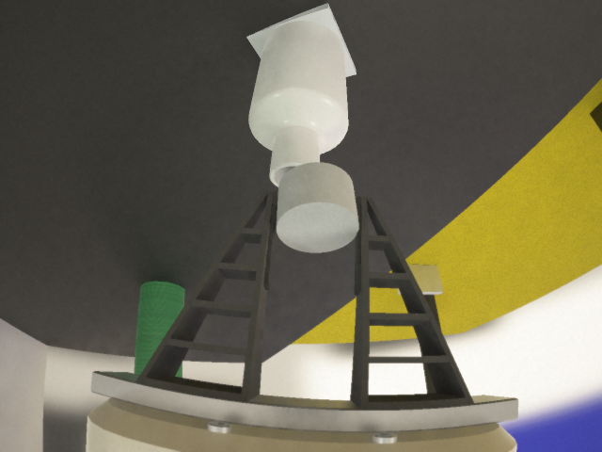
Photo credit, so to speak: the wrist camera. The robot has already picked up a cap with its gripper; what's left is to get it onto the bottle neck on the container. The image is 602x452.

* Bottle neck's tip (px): [294, 178]
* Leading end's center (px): [315, 189]
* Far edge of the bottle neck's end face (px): [294, 192]
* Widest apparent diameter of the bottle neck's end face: 50 px
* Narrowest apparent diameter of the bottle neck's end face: 28 px
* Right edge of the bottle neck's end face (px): [319, 179]
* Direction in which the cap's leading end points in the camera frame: [-0.01, -0.79, 0.62]
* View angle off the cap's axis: 46°
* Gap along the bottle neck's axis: 13.5 mm
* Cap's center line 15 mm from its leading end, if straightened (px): [314, 234]
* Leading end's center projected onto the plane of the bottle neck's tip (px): [316, 154]
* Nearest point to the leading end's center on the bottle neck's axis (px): [292, 211]
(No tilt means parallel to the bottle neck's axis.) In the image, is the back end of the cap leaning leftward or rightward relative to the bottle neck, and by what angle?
Rightward, 3°
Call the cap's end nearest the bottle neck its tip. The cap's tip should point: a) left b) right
b
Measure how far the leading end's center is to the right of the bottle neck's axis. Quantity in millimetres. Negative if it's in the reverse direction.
7.3
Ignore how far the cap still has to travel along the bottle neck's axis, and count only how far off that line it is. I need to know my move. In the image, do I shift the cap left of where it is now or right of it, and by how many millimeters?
Left of it, 7.3 mm
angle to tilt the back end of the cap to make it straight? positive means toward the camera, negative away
-11°
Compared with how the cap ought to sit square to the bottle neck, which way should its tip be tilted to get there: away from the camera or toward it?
Toward it
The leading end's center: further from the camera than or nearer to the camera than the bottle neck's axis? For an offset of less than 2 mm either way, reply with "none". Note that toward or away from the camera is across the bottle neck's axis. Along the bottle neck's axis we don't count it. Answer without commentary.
Nearer
